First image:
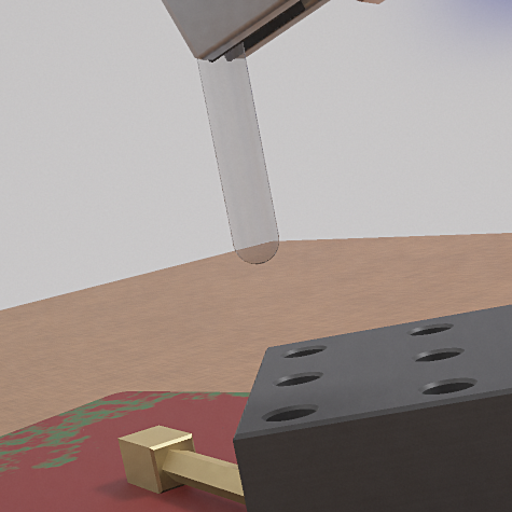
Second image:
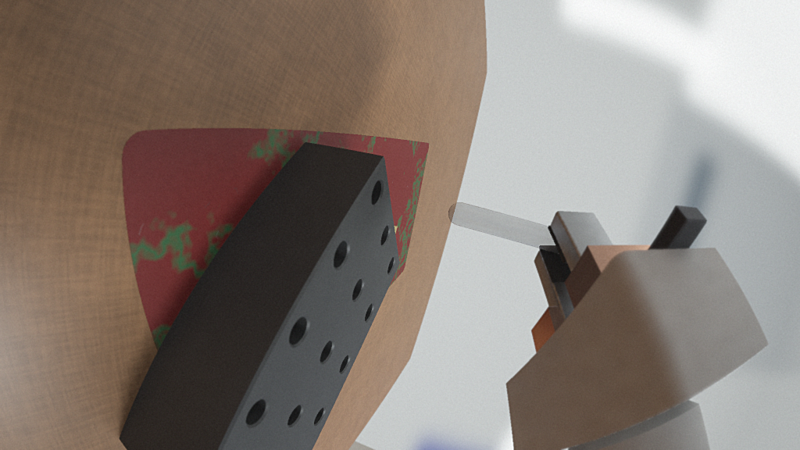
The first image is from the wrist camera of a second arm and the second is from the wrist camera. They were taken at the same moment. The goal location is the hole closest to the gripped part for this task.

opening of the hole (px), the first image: (290, 412)
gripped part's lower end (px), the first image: (260, 263)
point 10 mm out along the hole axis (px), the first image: (282, 371)
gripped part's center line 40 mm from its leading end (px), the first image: (226, 83)
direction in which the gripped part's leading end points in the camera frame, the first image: [0.19, 0.95, 0.23]
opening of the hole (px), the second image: (377, 193)
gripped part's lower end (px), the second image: (448, 211)
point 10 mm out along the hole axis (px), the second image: (396, 197)
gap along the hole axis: 35.4 mm
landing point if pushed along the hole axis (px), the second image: (377, 192)
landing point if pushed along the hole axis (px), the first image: (289, 412)

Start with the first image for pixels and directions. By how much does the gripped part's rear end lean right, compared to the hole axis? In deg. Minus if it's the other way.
0
